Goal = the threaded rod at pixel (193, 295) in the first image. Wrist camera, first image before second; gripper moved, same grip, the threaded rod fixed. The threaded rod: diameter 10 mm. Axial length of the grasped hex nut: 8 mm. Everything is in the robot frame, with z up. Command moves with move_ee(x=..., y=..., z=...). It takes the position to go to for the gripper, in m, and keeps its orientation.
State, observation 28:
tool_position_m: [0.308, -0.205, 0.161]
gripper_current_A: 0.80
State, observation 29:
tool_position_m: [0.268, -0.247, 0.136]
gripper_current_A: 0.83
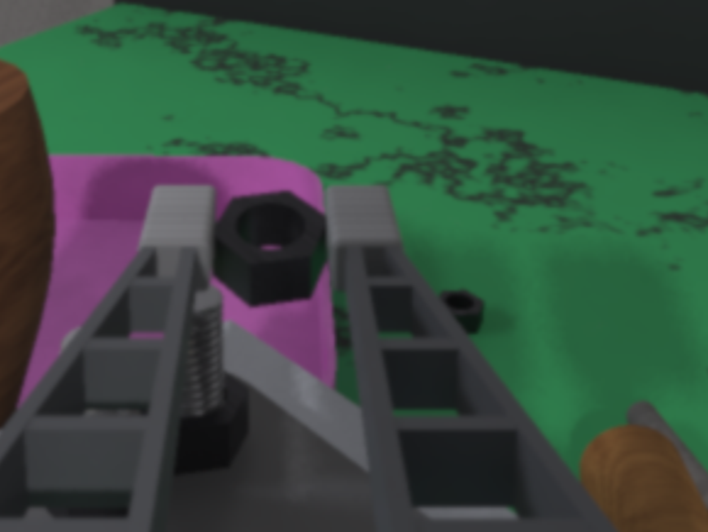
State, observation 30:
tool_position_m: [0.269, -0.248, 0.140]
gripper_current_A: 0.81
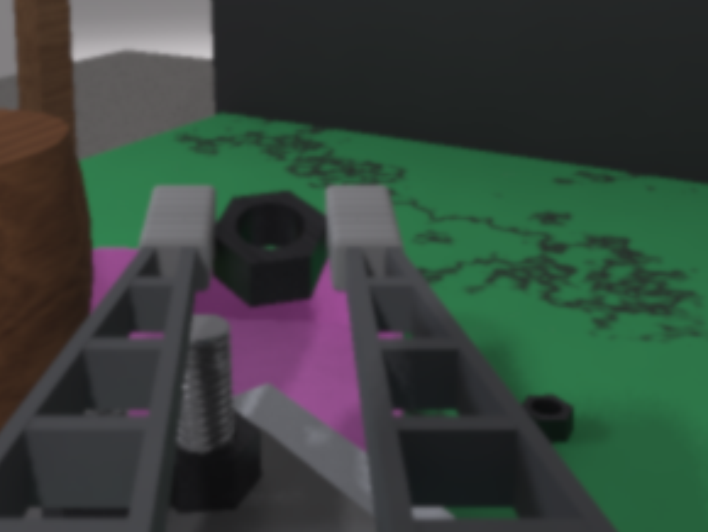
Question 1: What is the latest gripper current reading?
0.81 A

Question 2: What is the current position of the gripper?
[0.269, -0.248, 0.140]
